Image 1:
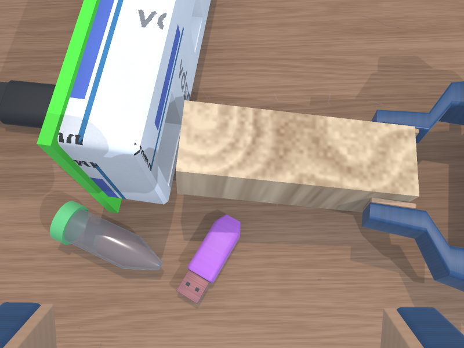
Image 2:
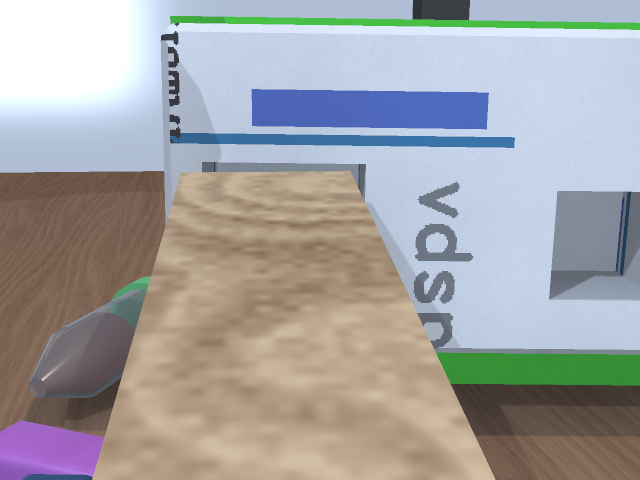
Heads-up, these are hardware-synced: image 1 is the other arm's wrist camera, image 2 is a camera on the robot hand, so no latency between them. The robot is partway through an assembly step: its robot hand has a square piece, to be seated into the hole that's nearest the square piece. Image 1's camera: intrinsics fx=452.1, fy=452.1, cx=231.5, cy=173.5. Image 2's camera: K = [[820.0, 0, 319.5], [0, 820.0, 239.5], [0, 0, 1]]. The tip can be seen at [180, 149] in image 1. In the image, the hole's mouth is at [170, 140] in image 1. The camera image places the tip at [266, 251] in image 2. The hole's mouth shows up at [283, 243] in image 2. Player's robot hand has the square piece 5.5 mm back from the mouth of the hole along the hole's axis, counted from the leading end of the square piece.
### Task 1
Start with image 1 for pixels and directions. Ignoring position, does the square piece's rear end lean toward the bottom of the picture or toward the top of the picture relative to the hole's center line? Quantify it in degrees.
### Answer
Up, 1°

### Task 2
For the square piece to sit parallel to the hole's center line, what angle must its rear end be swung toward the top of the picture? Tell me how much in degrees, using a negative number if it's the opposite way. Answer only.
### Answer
-1

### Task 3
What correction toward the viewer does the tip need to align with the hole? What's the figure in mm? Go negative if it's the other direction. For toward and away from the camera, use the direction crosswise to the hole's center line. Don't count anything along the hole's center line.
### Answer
-0.8

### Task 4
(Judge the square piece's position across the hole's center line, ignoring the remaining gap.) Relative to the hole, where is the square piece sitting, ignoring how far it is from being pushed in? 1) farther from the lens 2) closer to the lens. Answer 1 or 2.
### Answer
2

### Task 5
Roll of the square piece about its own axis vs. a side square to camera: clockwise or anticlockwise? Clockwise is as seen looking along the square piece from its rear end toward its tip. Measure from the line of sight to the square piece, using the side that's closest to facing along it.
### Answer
Clockwise

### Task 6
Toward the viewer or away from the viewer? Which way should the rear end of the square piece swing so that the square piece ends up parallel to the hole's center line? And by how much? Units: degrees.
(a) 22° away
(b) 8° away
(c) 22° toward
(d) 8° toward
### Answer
d

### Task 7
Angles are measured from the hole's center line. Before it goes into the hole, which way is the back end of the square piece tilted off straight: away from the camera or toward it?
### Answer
The back end is tilted 8° away from the camera.
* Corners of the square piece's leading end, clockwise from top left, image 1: [184, 100], [184, 131], [177, 193], [175, 171]
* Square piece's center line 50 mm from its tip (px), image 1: [287, 160]
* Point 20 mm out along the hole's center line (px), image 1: [212, 146]
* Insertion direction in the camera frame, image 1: [-0.99, -0.13, 0.08]
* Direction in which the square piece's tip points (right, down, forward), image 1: [-0.99, -0.10, -0.06]
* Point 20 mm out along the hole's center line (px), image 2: [280, 266]
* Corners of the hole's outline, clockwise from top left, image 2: [201, 162], [365, 164], [361, 320], [204, 318]
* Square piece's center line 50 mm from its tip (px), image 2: [275, 370]
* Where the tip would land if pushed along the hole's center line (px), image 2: [268, 245]
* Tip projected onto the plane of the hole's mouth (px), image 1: [169, 147]
